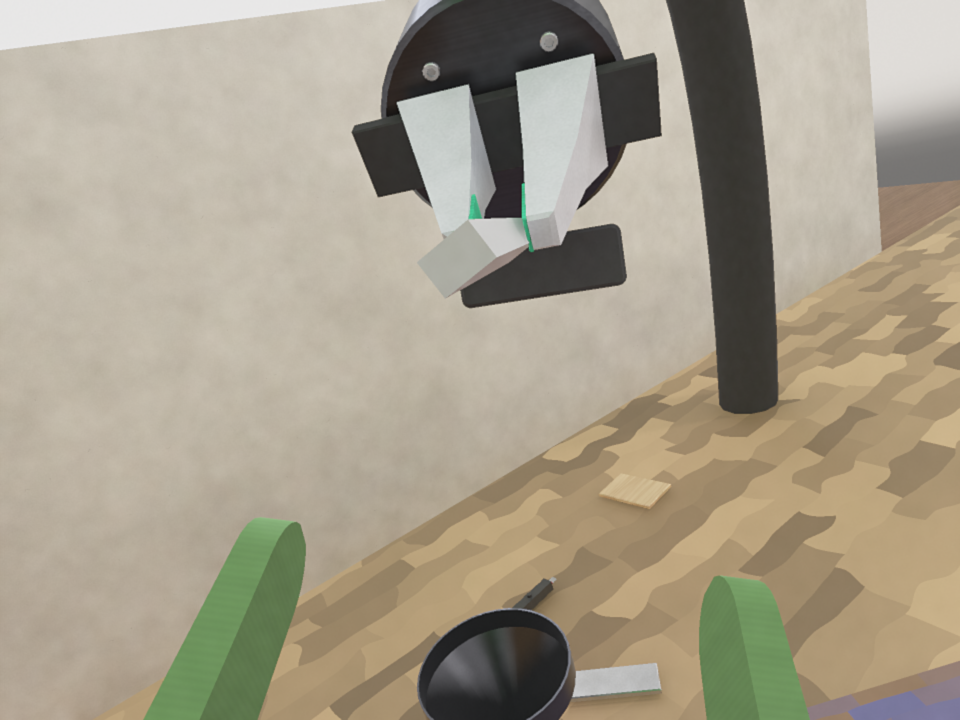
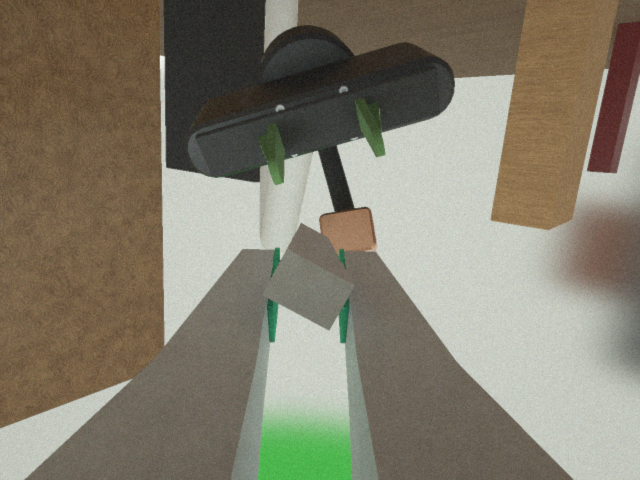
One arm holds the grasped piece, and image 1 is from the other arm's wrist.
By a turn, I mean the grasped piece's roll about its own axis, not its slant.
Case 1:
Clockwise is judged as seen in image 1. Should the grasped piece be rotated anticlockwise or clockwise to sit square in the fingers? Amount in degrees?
28° clockwise
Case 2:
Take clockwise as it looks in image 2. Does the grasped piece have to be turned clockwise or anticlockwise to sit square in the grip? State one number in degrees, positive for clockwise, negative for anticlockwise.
-28
